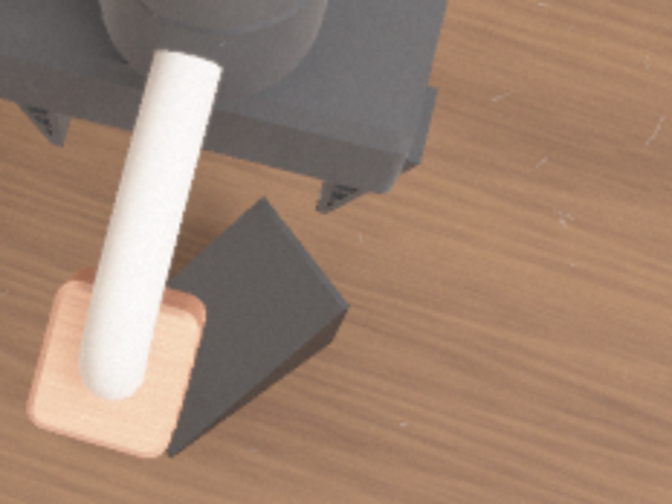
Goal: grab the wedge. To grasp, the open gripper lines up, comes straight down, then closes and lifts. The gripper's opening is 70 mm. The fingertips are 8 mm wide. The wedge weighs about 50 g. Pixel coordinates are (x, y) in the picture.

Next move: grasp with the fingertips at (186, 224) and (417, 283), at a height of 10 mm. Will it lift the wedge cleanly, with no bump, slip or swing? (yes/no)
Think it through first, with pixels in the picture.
Way in: clear.
The fingers overlap it by 34 mm from their tips.
They meet a corner or a slope.
That's too steep for friction to hold.
Answer: no
